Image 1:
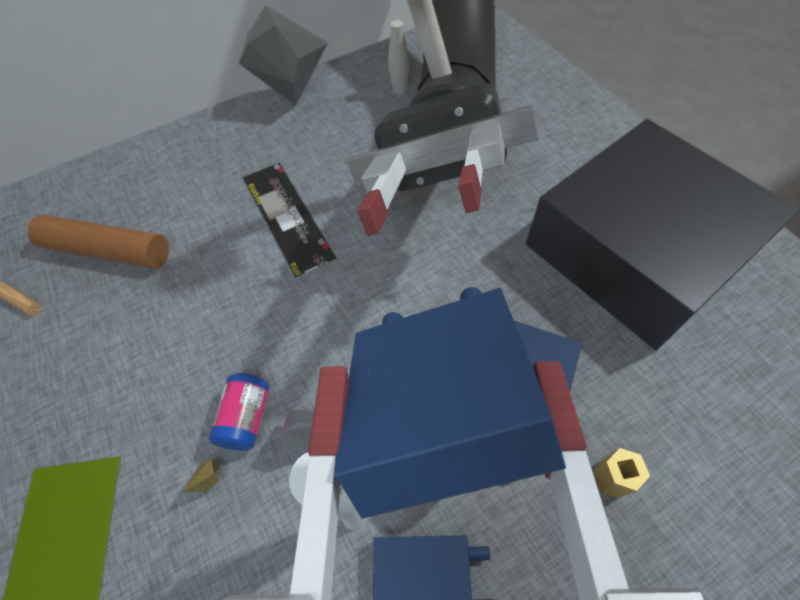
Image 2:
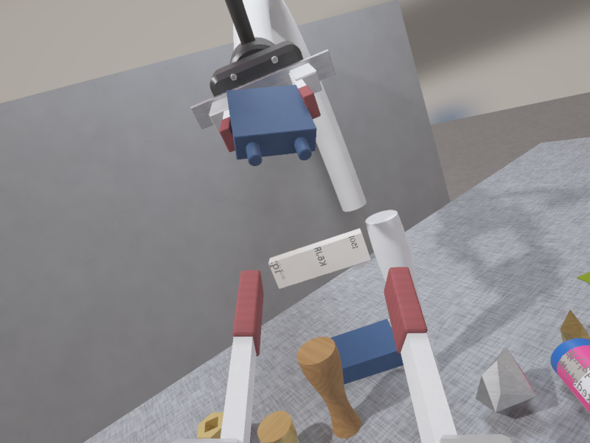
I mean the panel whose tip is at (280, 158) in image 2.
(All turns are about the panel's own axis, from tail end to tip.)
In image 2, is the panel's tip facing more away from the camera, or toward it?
toward
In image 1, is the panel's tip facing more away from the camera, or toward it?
away
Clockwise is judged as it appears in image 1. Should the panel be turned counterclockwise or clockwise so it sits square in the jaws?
clockwise
